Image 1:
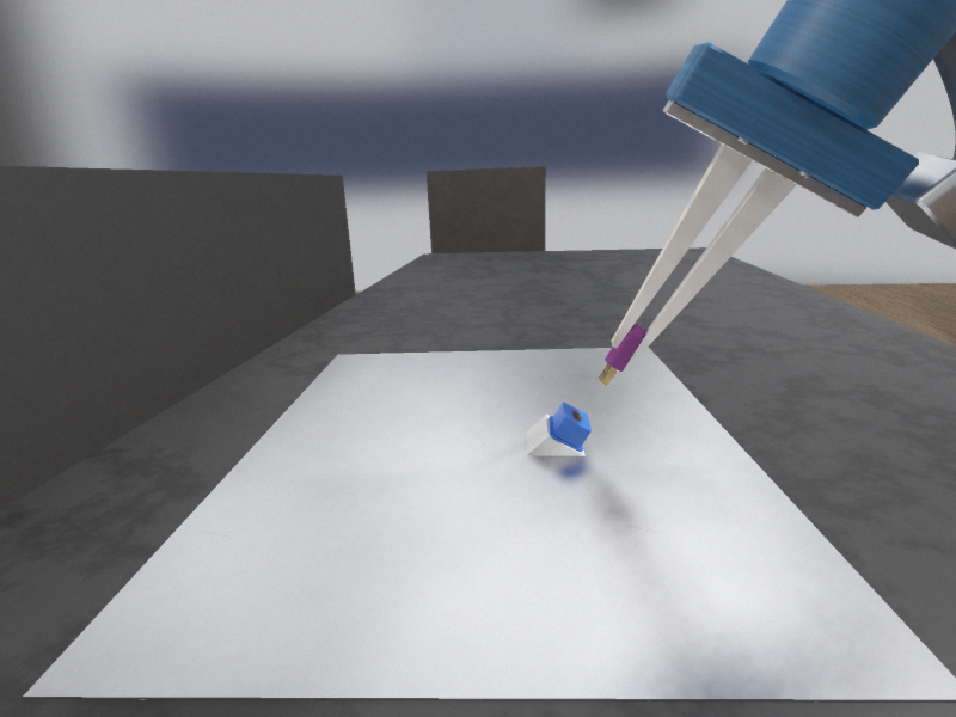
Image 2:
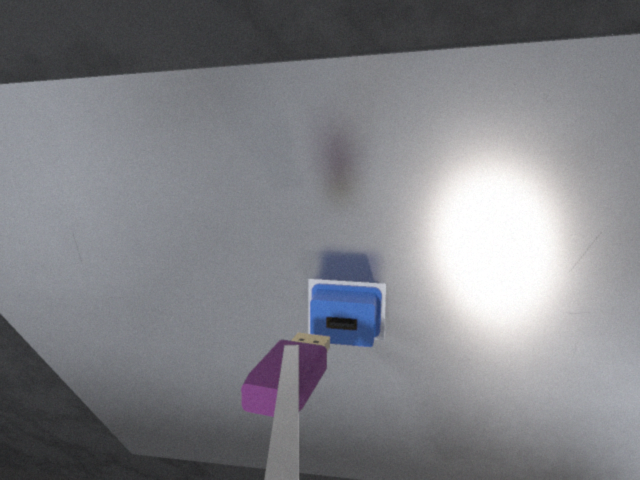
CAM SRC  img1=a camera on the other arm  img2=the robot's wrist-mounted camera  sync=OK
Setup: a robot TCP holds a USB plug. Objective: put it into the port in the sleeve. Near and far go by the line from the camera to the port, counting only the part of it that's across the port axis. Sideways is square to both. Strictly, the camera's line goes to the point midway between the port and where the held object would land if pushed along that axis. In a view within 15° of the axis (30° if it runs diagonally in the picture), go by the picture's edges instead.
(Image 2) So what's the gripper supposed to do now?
Tilt the USB plug's tail end 7 degrees to the right, pivoting on its leading end. Move the USB plug 7.6 mm to the right and 2.1 mm away from the viewer. Then slide it straight in.
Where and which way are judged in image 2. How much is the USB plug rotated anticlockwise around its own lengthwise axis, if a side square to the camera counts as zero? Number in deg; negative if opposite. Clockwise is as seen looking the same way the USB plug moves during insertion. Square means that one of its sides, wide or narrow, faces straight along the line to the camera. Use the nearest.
33
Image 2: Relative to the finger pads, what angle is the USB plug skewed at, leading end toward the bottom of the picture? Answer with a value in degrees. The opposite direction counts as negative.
2
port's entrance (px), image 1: [576, 415]
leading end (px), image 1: [602, 382]
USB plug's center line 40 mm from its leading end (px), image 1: [637, 327]
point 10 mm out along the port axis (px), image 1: [584, 403]
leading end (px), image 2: [313, 340]
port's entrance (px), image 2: [341, 323]
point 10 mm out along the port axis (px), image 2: [338, 334]
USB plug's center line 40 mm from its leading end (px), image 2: [269, 399]
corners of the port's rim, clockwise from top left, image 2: [326, 316], [357, 318], [357, 330], [325, 328]
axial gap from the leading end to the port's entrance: 25.6 mm
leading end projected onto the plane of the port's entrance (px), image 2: [325, 312]
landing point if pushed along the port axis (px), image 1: [581, 414]
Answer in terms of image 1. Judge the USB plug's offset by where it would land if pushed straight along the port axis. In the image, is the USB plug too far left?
No
